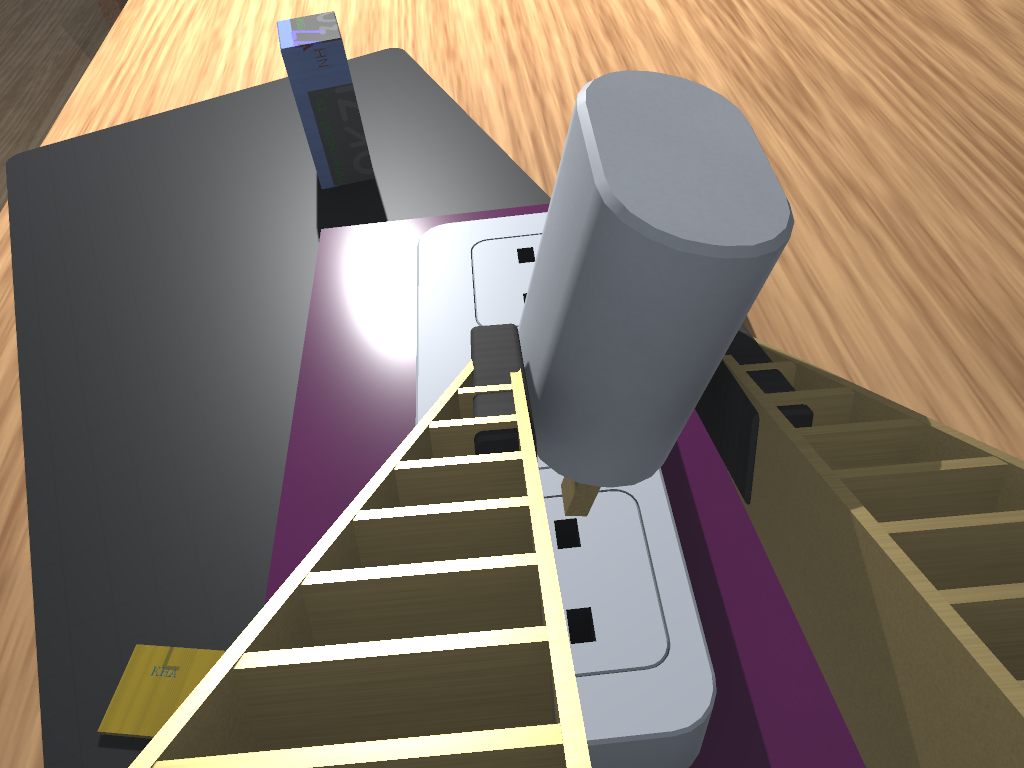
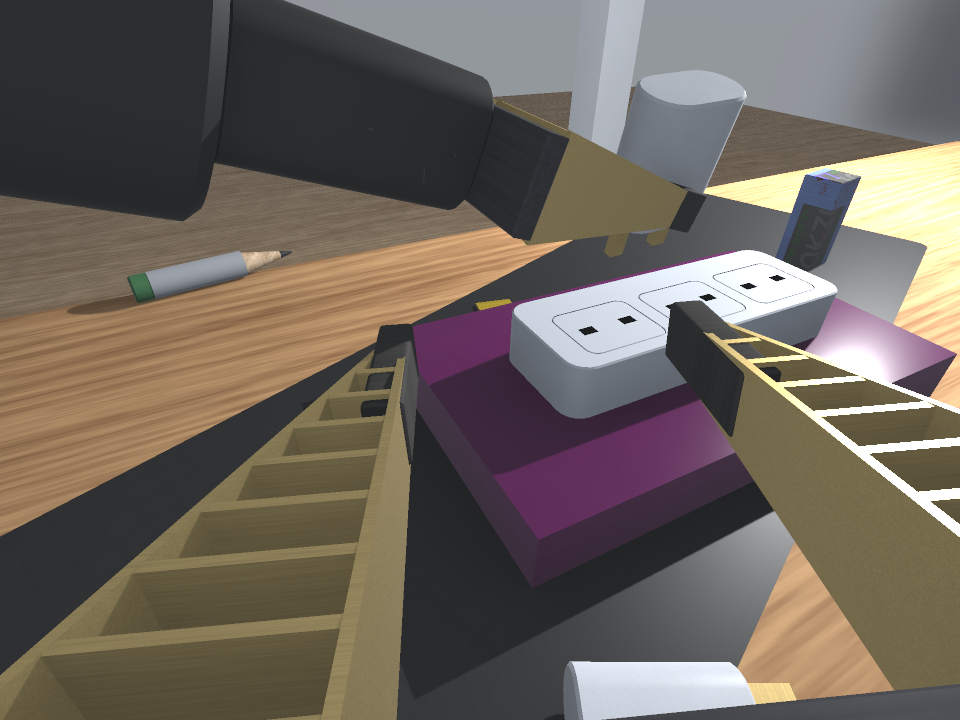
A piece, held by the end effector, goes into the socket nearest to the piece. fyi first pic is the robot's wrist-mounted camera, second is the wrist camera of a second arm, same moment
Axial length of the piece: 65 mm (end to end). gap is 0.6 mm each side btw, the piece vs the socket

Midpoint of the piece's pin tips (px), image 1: (565, 451)
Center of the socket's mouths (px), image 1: (573, 577)
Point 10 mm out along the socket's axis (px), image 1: (572, 553)
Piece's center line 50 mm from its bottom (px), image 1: (645, 243)
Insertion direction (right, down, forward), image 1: [0.08, 0.68, 0.73]
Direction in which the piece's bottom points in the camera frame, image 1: [-0.17, 0.64, 0.75]
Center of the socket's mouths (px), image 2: (608, 325)
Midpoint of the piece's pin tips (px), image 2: (633, 248)
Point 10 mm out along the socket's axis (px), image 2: (611, 305)
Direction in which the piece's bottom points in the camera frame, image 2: [-0.08, 0.66, 0.75]
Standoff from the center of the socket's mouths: 35.9 mm
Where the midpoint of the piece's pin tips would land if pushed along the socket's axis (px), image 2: (619, 322)
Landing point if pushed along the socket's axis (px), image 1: (570, 551)
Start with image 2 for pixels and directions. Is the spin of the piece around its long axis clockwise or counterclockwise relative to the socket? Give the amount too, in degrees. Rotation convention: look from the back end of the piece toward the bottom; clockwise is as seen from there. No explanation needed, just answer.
0°
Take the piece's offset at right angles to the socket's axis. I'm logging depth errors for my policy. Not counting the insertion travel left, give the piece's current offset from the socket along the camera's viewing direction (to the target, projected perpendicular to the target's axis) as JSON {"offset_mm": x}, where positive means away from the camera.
{"offset_mm": 4.5}
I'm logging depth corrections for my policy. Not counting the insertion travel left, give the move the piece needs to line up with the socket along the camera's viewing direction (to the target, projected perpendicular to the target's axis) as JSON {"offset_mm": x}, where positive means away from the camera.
{"offset_mm": -4.5}
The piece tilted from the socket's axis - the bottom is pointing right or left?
Left
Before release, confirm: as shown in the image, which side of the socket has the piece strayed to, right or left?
Right
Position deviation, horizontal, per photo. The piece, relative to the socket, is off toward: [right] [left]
Right
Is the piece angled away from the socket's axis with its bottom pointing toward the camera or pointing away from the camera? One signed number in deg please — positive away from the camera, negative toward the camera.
12
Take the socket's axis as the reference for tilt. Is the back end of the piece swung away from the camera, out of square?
No
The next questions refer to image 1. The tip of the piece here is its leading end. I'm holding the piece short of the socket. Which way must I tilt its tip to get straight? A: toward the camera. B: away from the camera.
A
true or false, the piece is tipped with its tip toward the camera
false
